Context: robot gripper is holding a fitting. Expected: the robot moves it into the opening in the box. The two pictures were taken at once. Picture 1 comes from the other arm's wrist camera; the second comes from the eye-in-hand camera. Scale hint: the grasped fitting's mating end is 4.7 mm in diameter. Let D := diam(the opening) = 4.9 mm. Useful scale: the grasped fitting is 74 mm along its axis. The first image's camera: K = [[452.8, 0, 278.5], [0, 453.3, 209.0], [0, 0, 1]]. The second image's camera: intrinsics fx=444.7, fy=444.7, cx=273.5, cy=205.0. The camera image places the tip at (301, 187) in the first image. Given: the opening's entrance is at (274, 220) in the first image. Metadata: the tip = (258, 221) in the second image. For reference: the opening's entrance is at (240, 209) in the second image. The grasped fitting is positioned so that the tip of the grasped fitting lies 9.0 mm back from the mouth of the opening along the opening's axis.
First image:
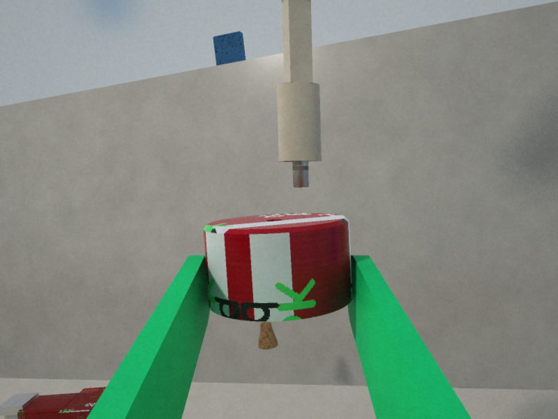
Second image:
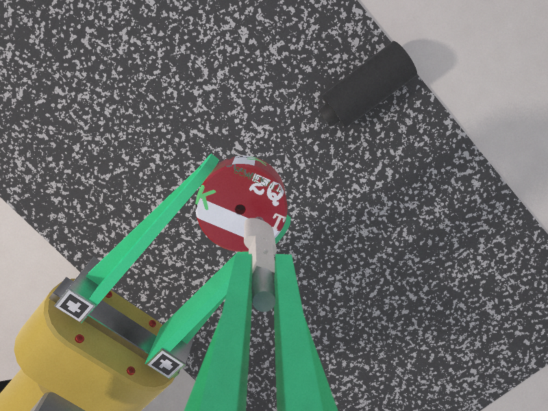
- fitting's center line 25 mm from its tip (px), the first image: (298, 102)
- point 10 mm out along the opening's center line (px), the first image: (272, 185)
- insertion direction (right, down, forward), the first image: [0.06, 1.00, 0.08]
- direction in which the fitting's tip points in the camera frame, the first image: [0.03, 1.00, 0.06]
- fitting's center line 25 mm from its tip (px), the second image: (260, 241)
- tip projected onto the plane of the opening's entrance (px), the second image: (259, 215)
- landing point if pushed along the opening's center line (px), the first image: (302, 217)
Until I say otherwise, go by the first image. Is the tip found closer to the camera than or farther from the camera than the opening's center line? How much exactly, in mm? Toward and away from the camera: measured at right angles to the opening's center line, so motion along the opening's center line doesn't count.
3.6 mm farther
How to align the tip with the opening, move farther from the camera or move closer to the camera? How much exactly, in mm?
3.6 mm closer
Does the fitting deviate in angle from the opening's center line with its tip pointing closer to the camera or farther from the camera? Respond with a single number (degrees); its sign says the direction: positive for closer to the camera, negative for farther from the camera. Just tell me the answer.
+1
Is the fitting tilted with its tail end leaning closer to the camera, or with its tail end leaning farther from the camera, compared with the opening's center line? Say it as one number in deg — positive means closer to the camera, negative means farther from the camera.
-1
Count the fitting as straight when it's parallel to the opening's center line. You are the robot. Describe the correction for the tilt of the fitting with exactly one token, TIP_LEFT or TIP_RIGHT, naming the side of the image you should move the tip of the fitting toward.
TIP_RIGHT
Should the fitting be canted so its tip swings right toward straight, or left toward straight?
Right
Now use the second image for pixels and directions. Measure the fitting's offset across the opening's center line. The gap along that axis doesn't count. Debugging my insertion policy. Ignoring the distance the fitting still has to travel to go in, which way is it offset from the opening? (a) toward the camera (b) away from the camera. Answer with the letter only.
b
